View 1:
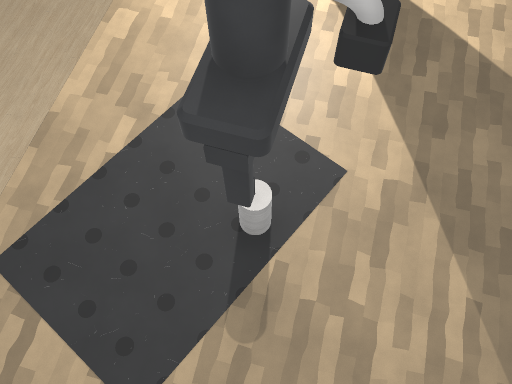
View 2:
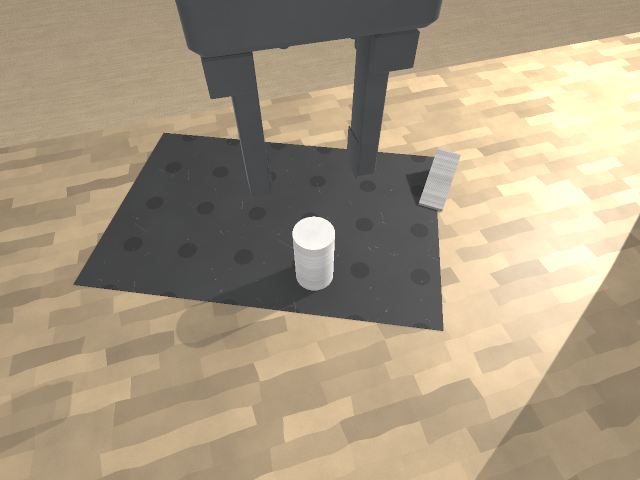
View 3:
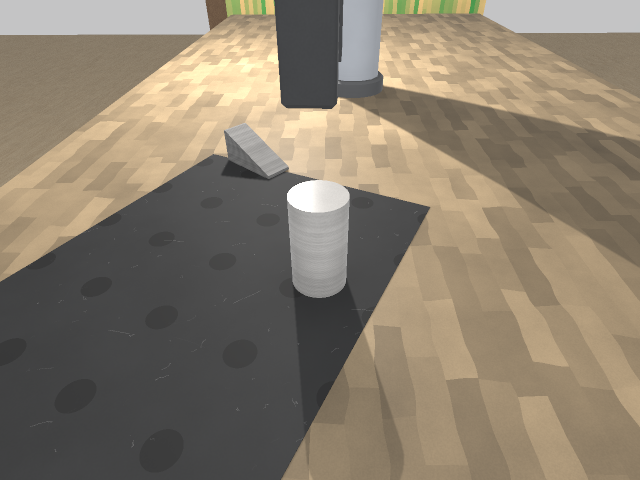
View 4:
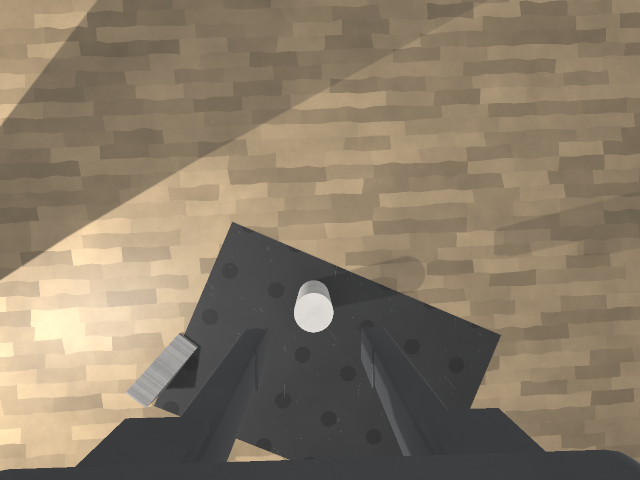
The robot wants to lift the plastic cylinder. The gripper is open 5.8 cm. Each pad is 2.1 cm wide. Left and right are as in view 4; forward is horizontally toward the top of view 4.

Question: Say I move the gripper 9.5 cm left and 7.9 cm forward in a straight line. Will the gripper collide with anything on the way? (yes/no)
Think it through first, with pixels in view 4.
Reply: Path of the gripper's tip: [314, 343] to [159, 217]
Height above the table: 12.7 cm to 12.7 cm
Nothing is in the way.
Answer: no
